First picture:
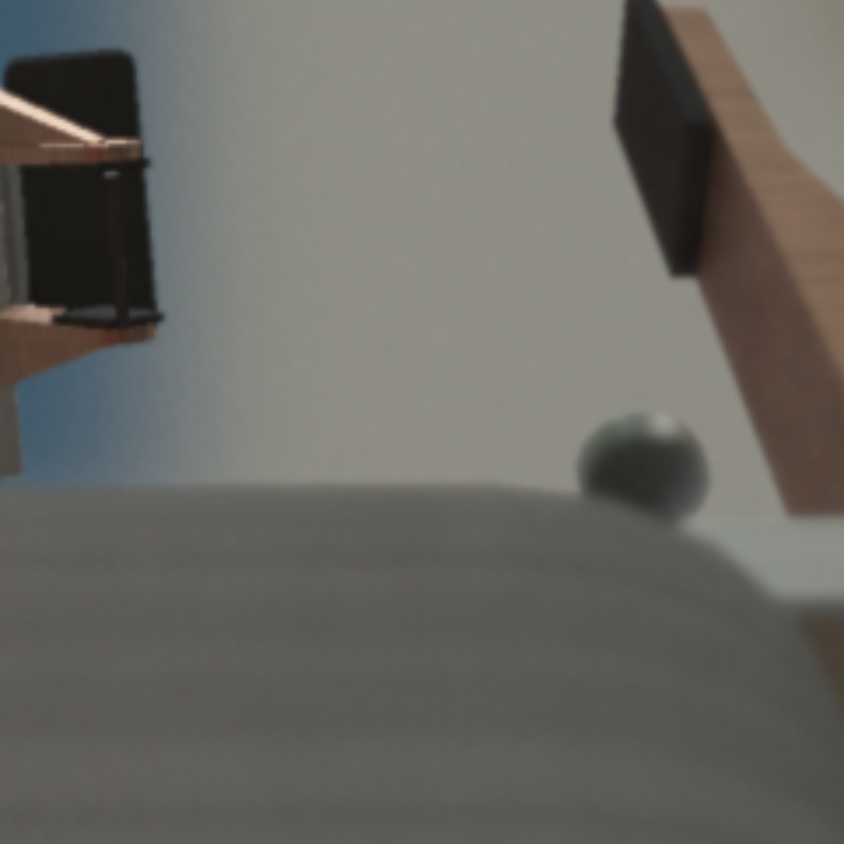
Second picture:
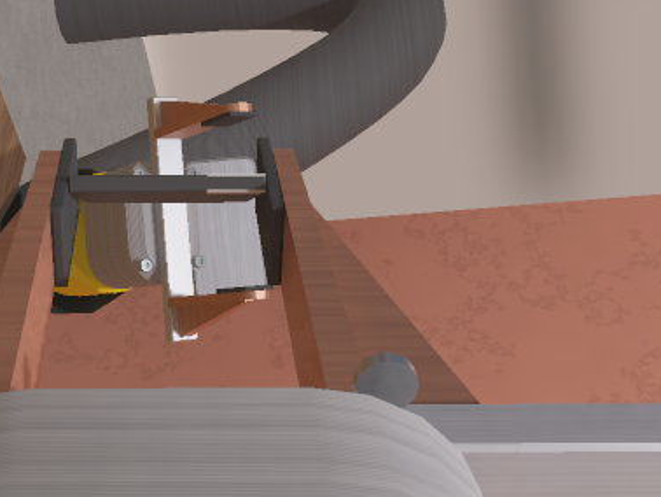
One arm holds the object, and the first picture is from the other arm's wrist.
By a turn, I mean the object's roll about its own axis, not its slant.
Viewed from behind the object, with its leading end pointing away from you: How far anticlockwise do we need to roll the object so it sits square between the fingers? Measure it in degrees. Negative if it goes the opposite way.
0
